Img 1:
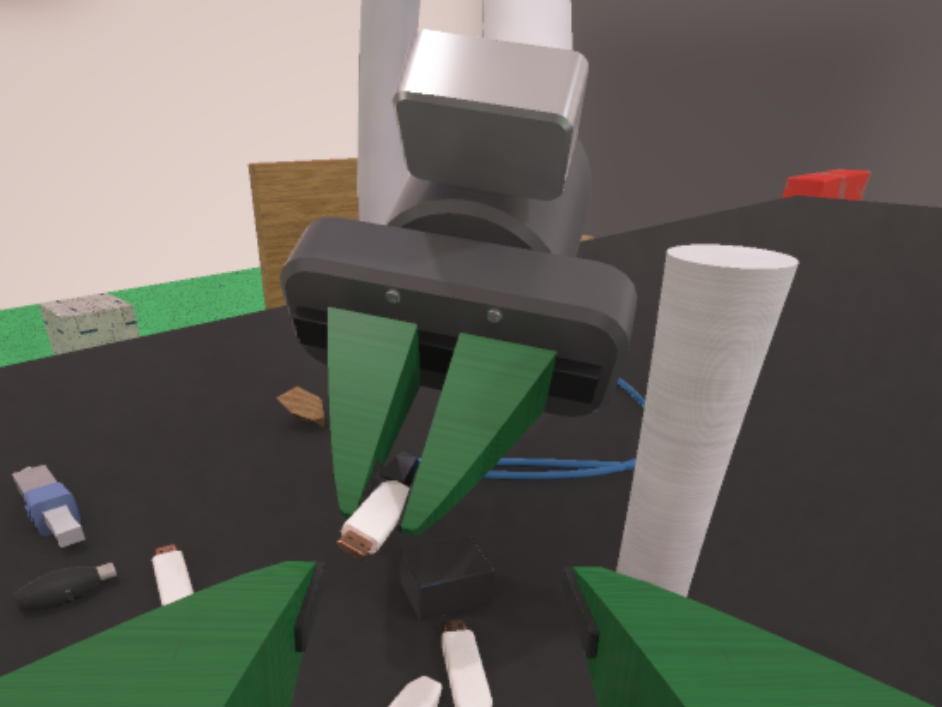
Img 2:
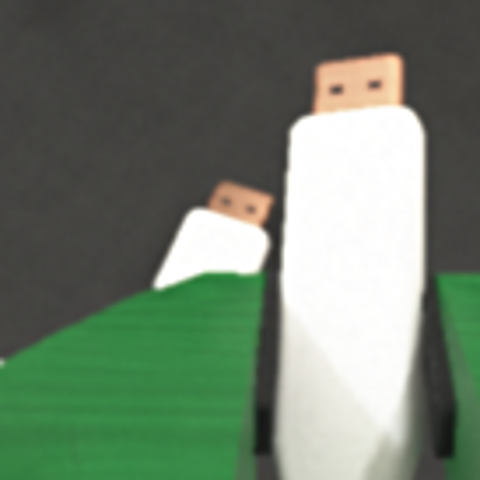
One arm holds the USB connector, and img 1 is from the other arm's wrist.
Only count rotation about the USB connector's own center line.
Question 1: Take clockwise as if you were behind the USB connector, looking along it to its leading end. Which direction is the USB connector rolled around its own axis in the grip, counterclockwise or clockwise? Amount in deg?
counterclockwise, 17 deg

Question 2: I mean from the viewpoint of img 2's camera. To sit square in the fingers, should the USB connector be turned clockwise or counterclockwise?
clockwise

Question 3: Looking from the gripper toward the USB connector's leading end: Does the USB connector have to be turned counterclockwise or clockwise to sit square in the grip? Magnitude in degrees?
clockwise, 17 deg

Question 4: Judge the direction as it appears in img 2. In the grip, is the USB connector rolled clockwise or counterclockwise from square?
counterclockwise
